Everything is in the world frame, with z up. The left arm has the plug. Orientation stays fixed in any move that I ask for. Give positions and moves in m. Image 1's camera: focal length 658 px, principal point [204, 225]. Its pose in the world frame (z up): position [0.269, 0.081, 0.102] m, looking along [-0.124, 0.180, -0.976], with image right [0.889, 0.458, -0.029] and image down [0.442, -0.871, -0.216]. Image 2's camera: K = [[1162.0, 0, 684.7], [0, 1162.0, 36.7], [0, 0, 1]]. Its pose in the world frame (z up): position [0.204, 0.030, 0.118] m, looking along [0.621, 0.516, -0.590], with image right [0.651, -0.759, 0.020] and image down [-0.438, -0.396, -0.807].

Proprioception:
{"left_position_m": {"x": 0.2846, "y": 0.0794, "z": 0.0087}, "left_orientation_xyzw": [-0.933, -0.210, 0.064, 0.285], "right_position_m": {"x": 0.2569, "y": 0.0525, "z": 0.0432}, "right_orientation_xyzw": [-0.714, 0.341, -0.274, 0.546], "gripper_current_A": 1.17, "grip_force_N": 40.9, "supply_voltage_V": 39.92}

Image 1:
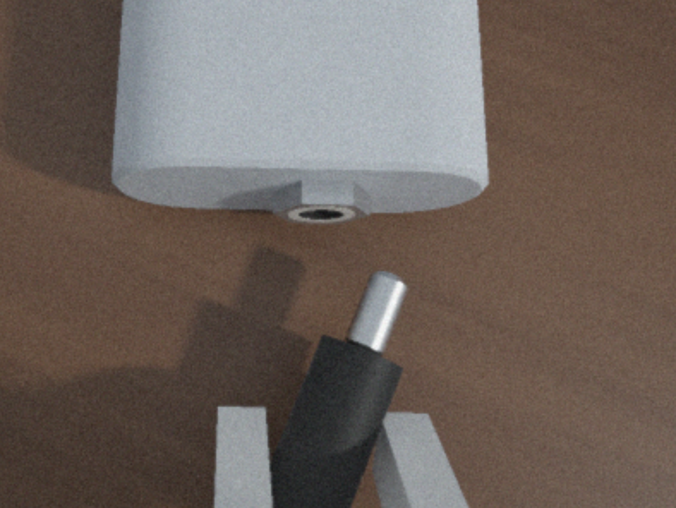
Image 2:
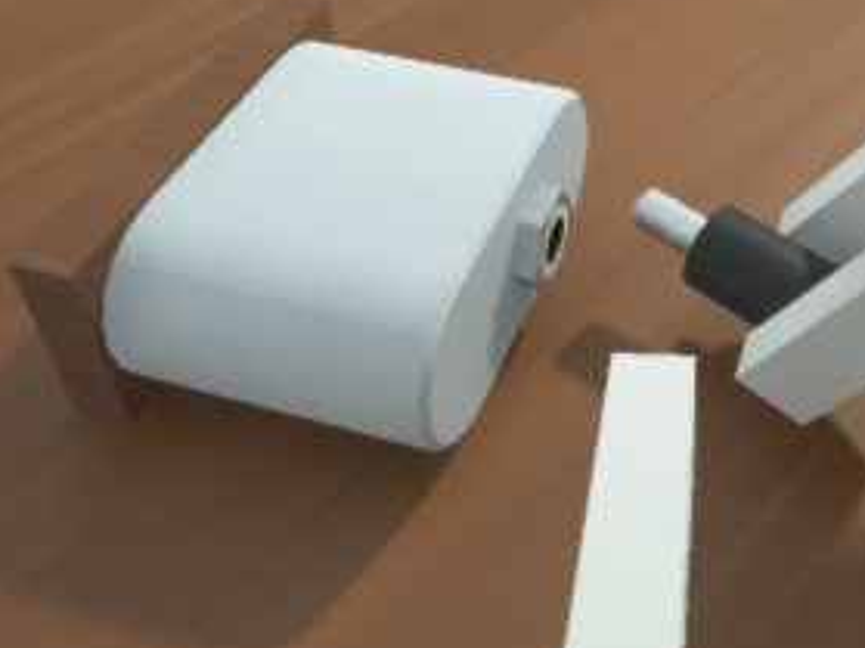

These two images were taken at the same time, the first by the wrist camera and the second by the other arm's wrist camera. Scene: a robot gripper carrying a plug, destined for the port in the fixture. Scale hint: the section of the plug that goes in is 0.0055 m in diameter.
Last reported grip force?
40.9 N

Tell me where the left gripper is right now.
{"x": 0.2846, "y": 0.0794, "z": 0.0087}

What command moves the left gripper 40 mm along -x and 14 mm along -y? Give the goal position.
{"x": 0.2446, "y": 0.0654, "z": 0.0087}
